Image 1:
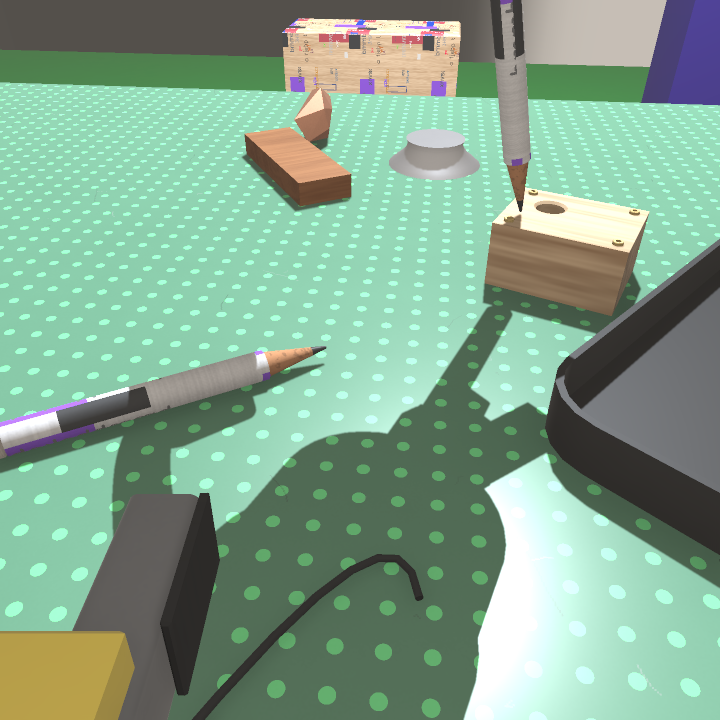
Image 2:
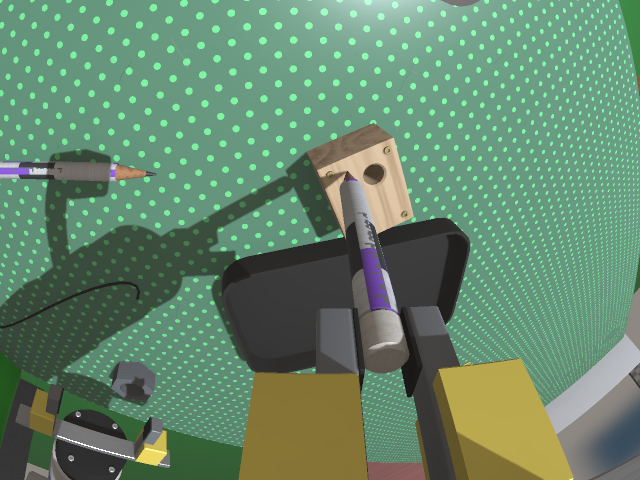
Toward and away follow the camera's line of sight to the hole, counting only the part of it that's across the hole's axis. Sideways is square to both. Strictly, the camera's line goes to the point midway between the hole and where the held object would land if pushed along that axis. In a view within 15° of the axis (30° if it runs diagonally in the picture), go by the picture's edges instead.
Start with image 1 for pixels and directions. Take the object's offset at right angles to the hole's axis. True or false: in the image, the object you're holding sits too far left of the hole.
True
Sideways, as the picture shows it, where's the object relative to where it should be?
Too far left
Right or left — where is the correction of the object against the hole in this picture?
Right
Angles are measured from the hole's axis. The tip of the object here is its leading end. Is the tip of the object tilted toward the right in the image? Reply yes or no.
yes
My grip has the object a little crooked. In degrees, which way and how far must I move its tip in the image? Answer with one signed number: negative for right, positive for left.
10.9°
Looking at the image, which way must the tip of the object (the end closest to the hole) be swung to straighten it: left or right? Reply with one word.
left
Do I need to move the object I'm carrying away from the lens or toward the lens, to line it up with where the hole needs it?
I need to move it away from the lens.
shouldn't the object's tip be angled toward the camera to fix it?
yes
